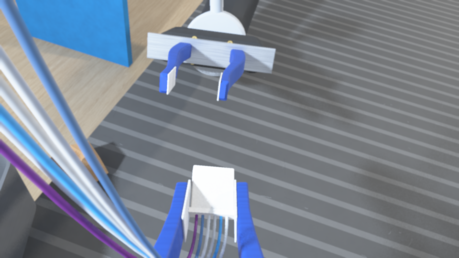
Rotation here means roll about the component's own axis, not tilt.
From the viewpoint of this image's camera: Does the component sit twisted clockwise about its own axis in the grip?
Yes
